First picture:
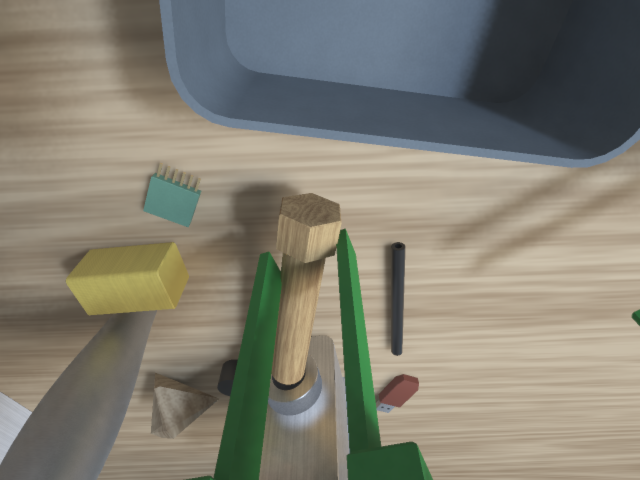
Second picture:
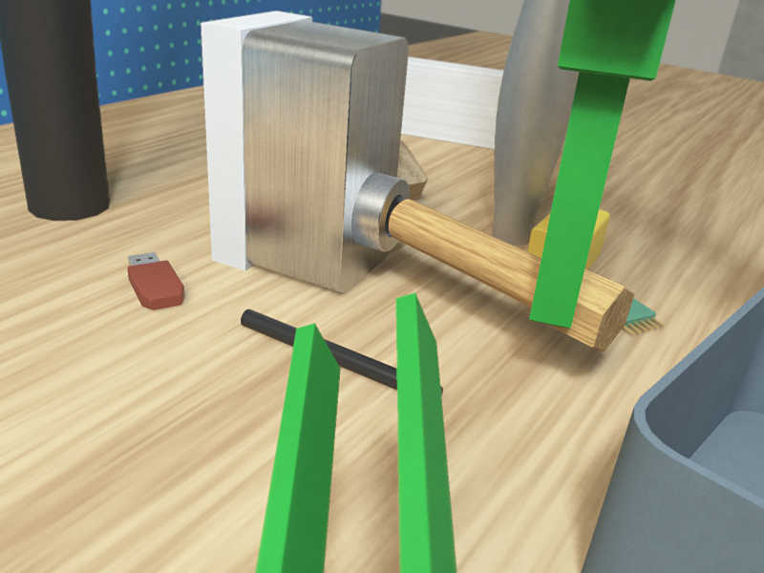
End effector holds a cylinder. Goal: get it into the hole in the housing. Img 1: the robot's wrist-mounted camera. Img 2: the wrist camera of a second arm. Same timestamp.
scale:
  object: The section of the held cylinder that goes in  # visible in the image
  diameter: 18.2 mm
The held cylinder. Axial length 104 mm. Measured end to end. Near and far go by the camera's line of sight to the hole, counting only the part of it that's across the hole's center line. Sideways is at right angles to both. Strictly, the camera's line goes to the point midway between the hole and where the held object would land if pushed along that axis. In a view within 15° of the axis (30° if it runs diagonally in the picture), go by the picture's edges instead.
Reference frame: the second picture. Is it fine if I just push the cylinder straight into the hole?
Not yet. Tilt the cylinder's rear end 8° up in the image and 17° farther from the camera, pivoting on its tip. Then slide it straight in.
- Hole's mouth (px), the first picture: (288, 374)
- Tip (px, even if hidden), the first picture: (287, 371)
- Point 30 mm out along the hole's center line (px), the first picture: (274, 339)
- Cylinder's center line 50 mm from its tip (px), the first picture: (296, 306)
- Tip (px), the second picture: (400, 217)
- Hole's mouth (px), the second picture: (394, 216)
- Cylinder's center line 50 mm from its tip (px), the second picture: (491, 261)
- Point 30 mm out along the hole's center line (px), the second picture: (459, 233)
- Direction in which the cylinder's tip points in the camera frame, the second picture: [-0.71, -0.41, 0.57]
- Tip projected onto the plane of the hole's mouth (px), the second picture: (395, 216)
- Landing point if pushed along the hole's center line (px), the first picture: (288, 373)
